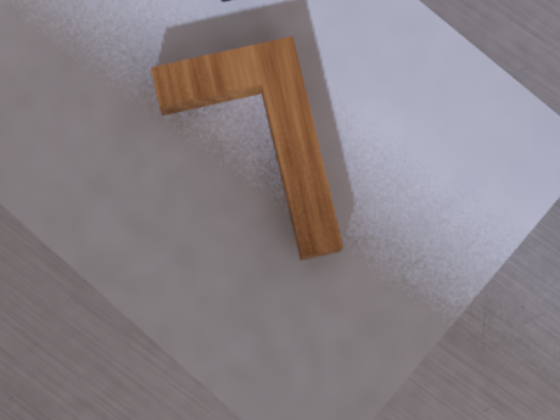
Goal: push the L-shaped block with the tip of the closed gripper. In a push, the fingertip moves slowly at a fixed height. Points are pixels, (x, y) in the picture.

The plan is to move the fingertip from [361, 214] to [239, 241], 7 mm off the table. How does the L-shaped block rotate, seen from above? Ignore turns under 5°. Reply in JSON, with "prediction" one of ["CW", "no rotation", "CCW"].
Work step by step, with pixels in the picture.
In the picture, it goes mostly left.
The center of mass is at [267, 126].
The push's line passes below the center of mass.
Pushing left, below the center of mass, turns it clockwise.
Answer: {"prediction": "CW"}
